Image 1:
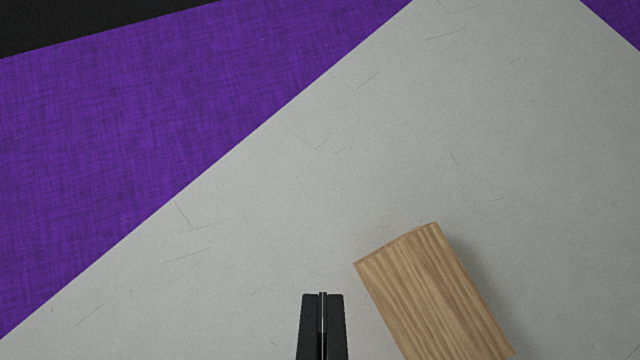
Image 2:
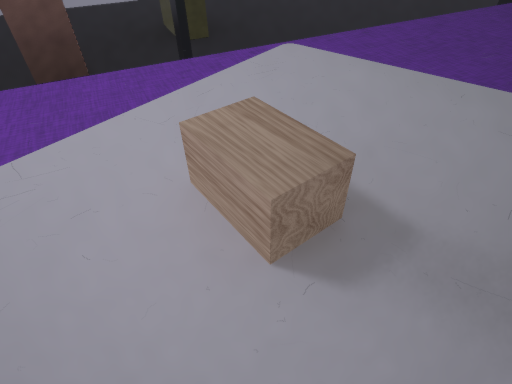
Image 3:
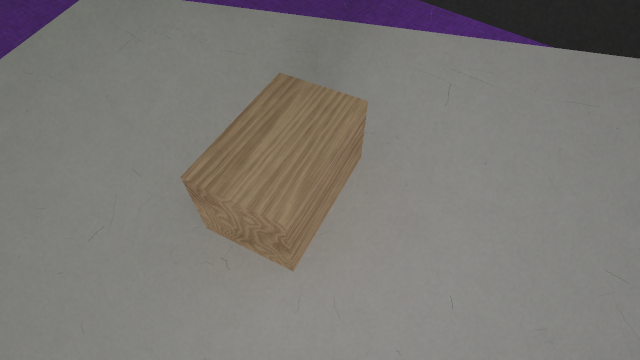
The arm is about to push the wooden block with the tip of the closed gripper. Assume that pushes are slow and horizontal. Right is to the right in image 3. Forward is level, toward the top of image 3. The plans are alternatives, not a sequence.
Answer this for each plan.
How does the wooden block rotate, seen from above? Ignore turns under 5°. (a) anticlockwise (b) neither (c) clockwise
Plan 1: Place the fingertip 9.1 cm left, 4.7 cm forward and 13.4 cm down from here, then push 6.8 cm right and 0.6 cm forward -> a
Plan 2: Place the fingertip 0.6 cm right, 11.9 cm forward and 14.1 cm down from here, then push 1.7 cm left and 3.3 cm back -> b
